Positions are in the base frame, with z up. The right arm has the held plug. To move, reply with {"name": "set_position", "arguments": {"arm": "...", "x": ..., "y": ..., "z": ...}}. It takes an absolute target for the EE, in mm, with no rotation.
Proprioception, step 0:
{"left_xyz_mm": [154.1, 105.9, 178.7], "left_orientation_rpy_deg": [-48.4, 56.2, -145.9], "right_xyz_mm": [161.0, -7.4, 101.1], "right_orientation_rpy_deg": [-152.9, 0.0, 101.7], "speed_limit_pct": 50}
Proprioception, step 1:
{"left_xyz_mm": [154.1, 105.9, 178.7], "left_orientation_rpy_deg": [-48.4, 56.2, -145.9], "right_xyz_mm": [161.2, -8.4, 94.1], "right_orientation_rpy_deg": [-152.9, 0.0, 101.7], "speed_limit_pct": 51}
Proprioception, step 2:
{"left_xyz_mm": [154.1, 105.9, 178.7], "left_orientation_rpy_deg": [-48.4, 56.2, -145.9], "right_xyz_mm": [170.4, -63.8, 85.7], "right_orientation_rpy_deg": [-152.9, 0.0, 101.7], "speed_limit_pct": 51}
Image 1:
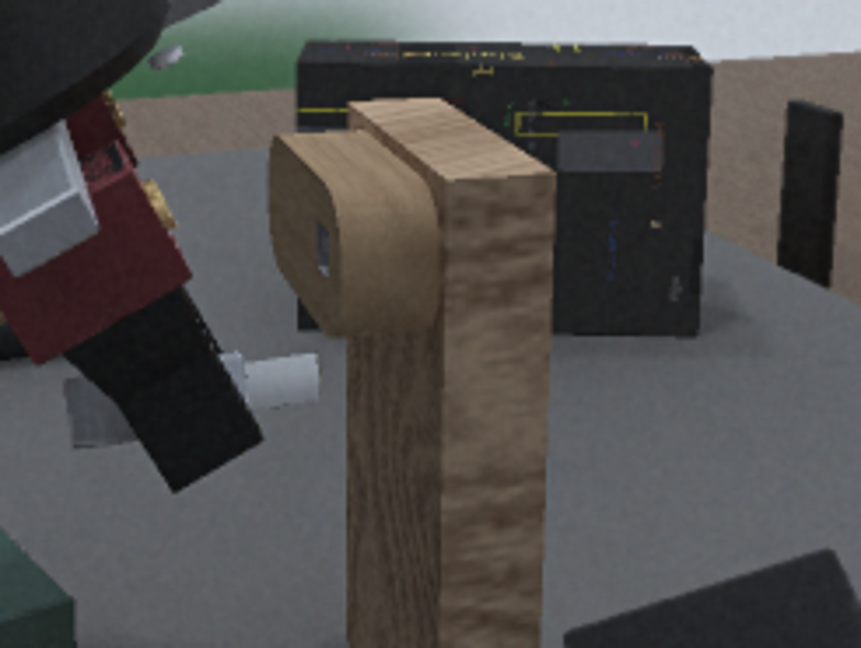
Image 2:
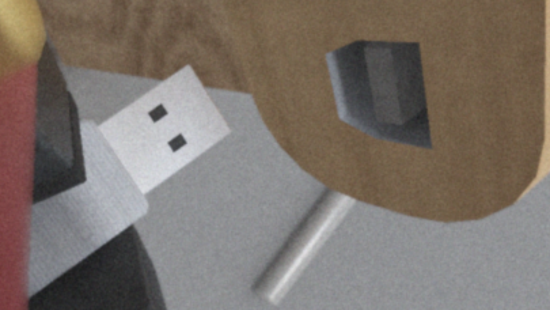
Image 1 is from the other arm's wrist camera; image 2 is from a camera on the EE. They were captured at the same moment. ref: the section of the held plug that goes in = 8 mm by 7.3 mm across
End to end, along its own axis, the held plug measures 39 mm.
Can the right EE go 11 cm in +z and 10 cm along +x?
{"name": "set_position", "arguments": {"arm": "right", "x": 270.4, "y": -63.8, "z": 195.7}}
